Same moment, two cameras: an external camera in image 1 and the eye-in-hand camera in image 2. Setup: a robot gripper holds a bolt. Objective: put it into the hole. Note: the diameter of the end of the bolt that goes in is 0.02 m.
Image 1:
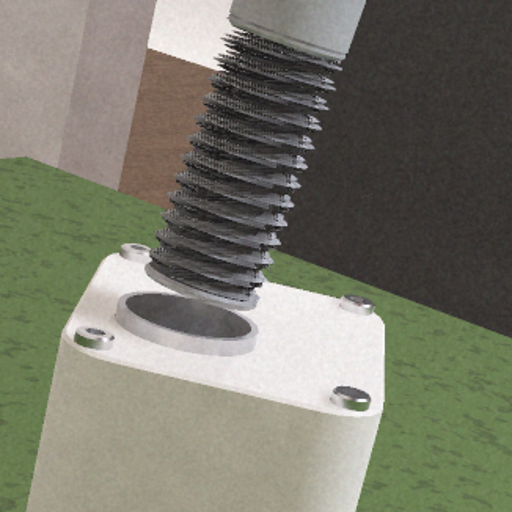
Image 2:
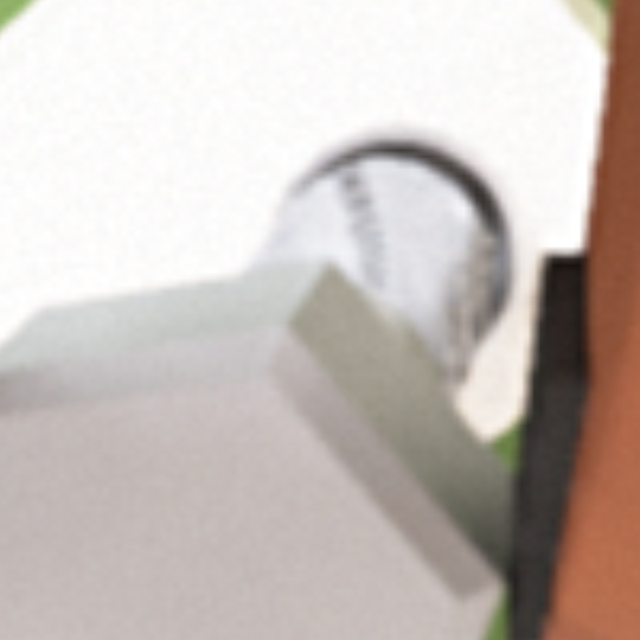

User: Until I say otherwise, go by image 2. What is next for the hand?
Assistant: Tilt the bolt's back end 8° to the right, pivoting on its tip. Shift the bolt 0.0012 m to the right. Then push it straight in.
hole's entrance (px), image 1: [188, 315]
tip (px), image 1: [199, 290]
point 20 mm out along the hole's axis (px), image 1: [215, 195]
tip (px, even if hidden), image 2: [383, 275]
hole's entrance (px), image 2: [396, 263]
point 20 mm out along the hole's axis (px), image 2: [399, 325]
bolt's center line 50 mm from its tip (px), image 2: [291, 438]
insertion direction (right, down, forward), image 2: [-0.01, -0.49, 0.87]
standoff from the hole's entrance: 0.0042 m
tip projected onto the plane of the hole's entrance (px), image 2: [383, 263]
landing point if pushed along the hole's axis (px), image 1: [193, 315]

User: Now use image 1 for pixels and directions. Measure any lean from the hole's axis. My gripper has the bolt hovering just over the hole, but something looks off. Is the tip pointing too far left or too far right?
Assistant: Too far left.

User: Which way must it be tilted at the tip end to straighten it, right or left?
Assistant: right
